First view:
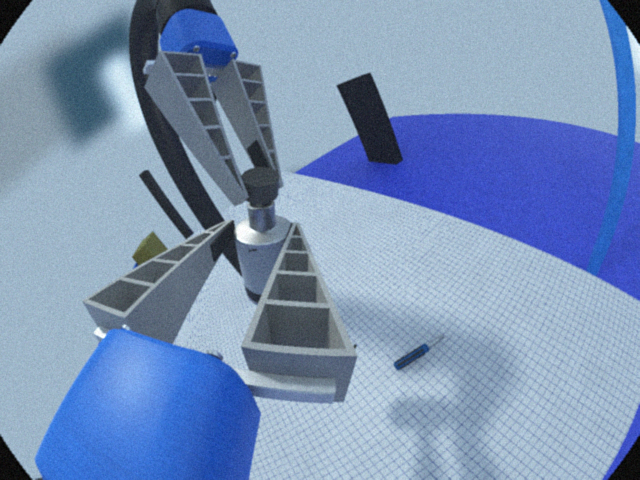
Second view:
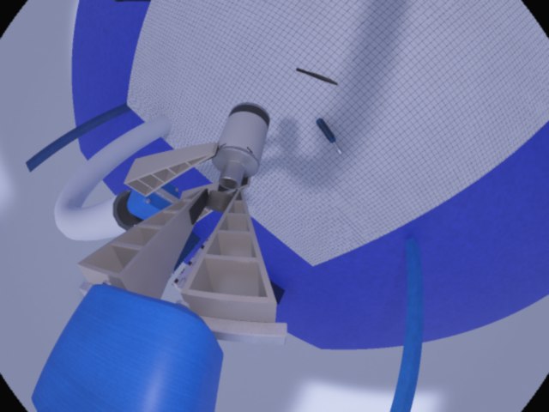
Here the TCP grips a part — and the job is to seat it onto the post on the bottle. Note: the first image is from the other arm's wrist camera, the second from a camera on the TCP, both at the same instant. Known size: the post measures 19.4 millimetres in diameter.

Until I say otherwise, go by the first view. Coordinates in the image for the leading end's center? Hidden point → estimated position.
(260, 193)

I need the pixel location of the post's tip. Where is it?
(260, 203)

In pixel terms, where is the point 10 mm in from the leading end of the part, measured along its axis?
(260, 180)

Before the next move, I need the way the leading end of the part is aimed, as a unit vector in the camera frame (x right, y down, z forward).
[-0.15, 0.69, 0.70]

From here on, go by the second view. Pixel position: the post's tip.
(229, 184)

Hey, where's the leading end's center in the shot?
(223, 195)

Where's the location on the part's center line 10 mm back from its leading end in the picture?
(219, 206)

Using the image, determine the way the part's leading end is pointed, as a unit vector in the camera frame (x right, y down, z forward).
[0.25, -0.94, 0.22]

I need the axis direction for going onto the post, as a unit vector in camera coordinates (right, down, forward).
[0.14, -0.90, 0.42]

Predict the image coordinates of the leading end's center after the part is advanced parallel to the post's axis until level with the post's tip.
(225, 186)

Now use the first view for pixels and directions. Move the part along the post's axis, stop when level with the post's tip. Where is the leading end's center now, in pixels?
(261, 206)

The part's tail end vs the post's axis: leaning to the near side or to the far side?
Near side

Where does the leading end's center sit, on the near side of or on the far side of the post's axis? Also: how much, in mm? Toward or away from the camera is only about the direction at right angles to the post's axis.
5.4 mm to the near side

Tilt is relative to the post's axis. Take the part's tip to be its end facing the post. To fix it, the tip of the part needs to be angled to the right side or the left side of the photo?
It needs to be angled to the right side.
